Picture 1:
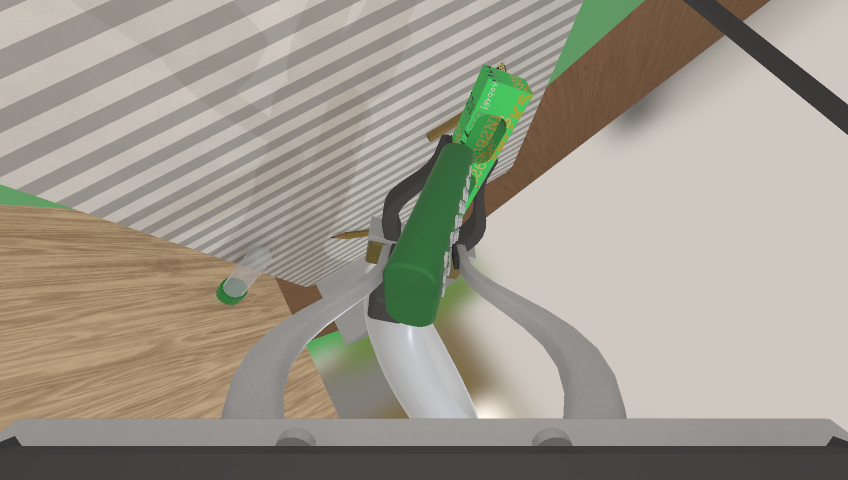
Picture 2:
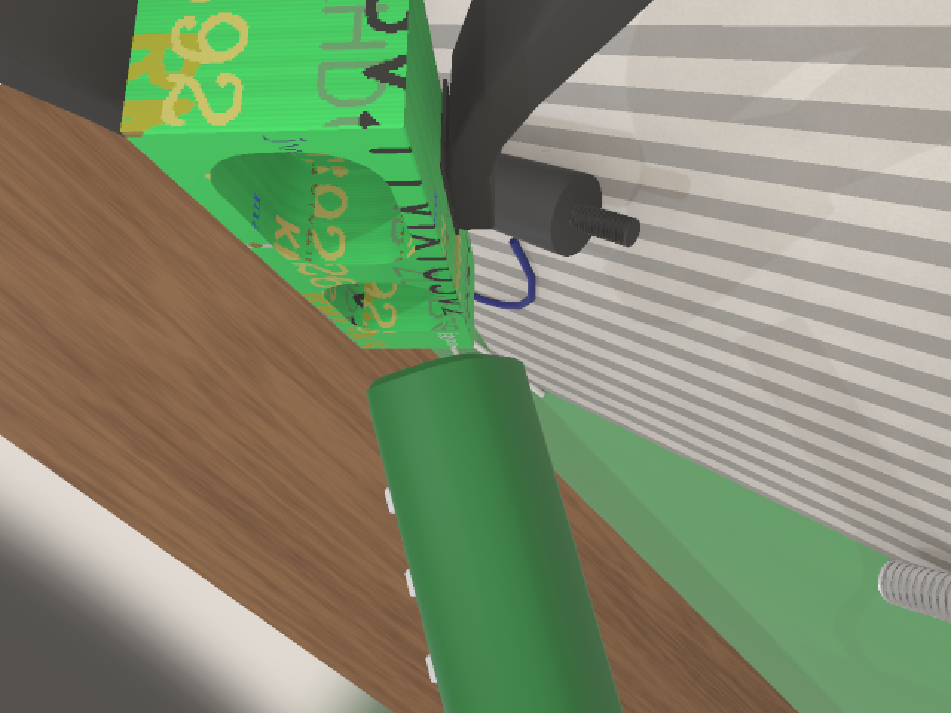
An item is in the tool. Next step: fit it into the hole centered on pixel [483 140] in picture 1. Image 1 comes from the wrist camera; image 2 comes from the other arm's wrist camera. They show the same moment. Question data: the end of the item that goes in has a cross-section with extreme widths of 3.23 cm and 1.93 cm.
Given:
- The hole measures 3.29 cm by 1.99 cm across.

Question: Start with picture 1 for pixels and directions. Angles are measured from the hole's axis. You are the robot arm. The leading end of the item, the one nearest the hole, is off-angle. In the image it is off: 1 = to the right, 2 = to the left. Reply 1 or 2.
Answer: 1

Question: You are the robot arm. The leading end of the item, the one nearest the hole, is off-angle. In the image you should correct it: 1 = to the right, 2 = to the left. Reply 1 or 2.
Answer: 2

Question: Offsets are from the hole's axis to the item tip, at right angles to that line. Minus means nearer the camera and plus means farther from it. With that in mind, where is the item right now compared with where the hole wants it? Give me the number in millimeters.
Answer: +5.5 mm

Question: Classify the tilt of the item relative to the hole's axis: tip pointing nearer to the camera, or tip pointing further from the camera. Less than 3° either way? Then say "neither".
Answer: further

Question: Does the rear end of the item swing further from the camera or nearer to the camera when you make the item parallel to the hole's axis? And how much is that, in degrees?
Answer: further, 12.2°

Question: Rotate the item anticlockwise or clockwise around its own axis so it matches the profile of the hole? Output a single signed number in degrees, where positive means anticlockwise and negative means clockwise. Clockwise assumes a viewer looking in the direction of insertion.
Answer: -18.2

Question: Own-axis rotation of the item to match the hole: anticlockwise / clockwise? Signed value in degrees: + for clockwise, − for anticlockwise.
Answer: +18.2

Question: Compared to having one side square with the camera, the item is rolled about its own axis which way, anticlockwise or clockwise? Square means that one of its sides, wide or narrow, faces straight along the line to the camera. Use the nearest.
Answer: anticlockwise

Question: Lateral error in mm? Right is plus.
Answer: -19.1 mm

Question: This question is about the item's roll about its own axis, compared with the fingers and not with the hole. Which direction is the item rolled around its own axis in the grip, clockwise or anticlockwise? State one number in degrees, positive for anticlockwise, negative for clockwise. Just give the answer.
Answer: -1.1
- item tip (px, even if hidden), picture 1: x=455, y=168
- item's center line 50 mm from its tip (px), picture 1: x=439, y=214
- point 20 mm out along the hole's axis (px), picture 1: x=488, y=159
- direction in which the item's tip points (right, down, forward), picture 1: [0.23, -0.61, 0.75]
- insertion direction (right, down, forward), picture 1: [0.00, -0.75, 0.67]
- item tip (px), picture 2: x=448, y=370
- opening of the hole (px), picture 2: x=389, y=310
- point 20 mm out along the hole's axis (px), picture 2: x=385, y=416
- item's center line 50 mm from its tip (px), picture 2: x=535, y=693
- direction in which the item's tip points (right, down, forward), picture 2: [-0.26, -0.95, 0.14]
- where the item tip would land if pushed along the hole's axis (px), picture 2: x=450, y=285
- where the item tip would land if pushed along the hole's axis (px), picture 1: x=454, y=155

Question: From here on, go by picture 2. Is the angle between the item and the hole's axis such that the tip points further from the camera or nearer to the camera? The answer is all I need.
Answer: nearer

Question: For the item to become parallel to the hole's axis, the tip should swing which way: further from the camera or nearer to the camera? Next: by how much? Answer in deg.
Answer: further, 1.6°
